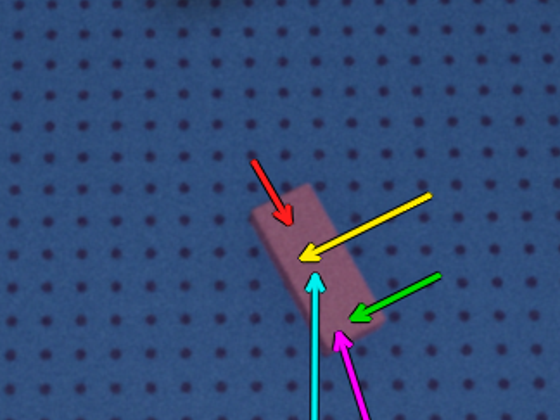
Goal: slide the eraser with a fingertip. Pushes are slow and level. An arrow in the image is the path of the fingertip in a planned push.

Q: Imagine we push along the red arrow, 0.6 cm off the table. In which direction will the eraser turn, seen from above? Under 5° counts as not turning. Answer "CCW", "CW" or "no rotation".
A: no rotation
